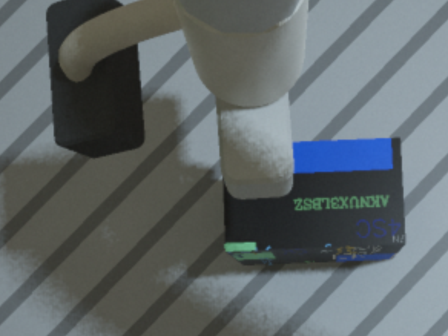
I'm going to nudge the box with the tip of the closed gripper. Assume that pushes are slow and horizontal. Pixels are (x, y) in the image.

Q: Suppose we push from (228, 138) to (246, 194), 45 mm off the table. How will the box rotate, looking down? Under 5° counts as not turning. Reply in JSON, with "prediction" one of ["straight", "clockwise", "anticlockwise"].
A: {"prediction": "anticlockwise"}
